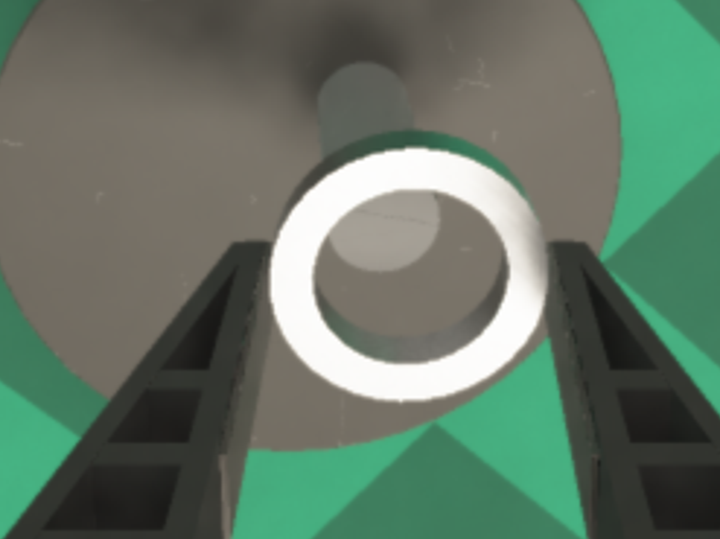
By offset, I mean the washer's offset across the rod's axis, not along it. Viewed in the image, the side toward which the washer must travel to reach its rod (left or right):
Left
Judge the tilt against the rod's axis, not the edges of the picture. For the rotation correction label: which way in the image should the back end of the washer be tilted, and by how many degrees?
Right, 2.6°
